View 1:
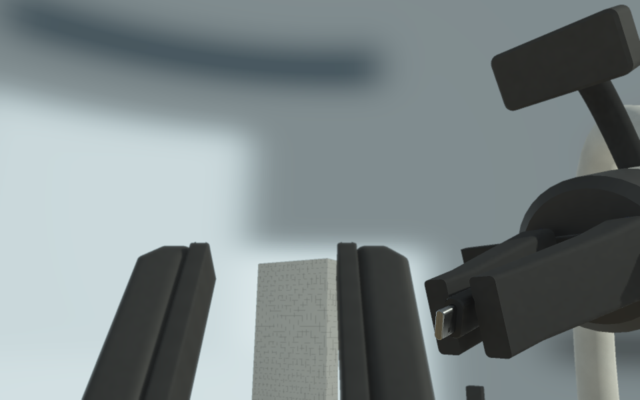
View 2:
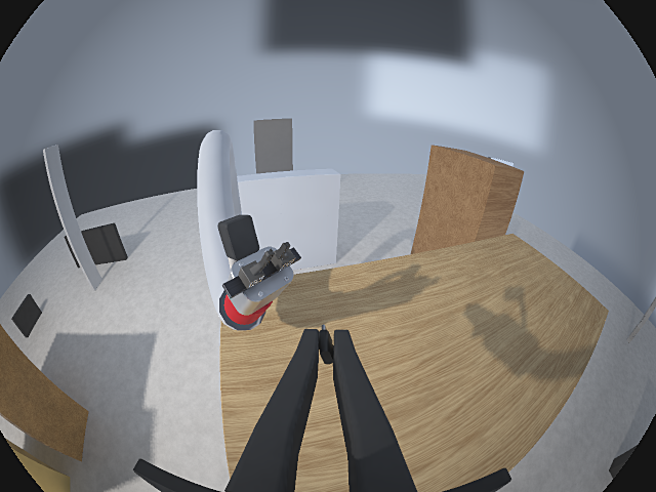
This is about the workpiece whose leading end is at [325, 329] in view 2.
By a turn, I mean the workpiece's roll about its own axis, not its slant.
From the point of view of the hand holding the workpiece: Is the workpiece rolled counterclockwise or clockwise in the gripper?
Counterclockwise
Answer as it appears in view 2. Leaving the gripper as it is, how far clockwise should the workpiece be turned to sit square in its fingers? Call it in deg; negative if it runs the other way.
19.3
